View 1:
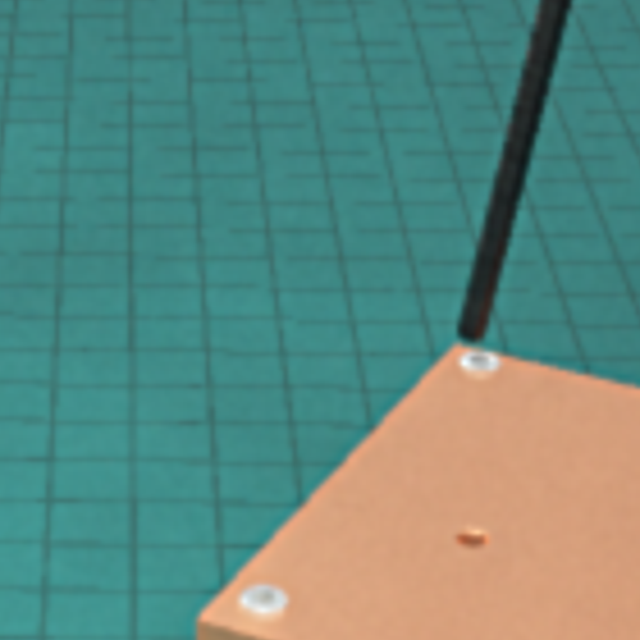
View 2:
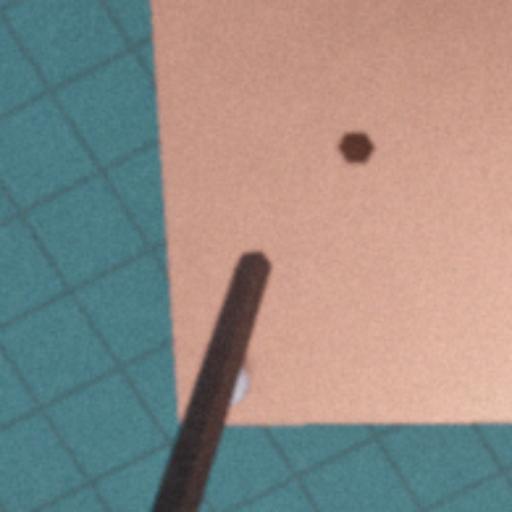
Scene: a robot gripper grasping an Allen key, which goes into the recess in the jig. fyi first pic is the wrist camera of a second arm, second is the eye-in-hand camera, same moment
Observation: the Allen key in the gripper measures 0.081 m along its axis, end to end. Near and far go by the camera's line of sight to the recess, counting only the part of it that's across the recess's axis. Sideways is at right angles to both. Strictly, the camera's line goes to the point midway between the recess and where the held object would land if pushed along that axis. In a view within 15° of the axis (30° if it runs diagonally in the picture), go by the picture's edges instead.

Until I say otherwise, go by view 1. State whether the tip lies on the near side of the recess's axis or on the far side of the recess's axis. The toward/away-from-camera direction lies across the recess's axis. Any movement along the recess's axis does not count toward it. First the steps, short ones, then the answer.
View 1: tip at [470, 336], recess at [471, 538]
View 2: tip at [253, 265], recess at [355, 148]
Let g be the gap along the axis, d the offset away from view 1's camera, and s the offset to the right in view 1
s ≈ -2.7 mm
In view 1 it looks 22.2 mm out along the axis: 0.87 g + 0.5 d = 22.2
In view 2 it looks 12.4 mm out along the axis: 0.48 g - 0.61 d - 0.64 s = 12.4
Solving: g = 24.5 mm, d = 1.8 mm
=> Far side
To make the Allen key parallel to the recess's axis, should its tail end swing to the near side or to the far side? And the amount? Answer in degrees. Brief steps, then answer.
If it were straight, the Allen key would be seen about 65° from end-on
It's seen about 63° from end-on
Its tail end leans 65 - 63 = 2° to the near side, so its tip points to the far side
=> Far side, 2°
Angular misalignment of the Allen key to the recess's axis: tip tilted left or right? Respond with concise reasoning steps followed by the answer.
Tip at [470, 336]
30 mm back along its center line: [535, 81]
If it were straight, that would be at [498, 72]
The difference has a component of 37.4 px right
At about 9.71 px/mm, that's 37.4 / 9.71 = 3.9 mm
Its tail end leans asin(3.9 / 30) = 7° that way, so its tip points left
=> Left
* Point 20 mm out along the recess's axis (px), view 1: [489, 383]
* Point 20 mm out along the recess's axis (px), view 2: [304, 247]
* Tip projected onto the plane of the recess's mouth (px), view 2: [325, 140]
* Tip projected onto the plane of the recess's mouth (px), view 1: [449, 528]
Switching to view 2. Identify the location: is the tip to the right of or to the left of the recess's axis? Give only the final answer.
Left
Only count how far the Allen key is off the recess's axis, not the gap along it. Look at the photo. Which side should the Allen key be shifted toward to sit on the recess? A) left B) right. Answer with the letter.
B
